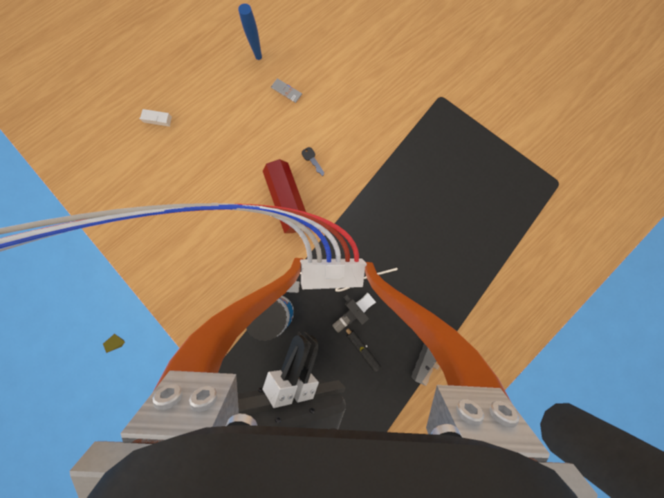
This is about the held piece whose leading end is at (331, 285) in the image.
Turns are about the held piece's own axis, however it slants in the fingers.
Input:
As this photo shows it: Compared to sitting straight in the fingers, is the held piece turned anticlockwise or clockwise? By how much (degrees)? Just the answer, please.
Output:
Anticlockwise, 12°

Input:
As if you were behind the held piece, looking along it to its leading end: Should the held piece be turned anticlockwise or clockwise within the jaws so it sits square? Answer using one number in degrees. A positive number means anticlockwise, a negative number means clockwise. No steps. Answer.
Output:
-12

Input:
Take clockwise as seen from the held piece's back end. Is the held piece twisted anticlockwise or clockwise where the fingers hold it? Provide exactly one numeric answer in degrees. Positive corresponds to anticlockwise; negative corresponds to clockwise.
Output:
+12
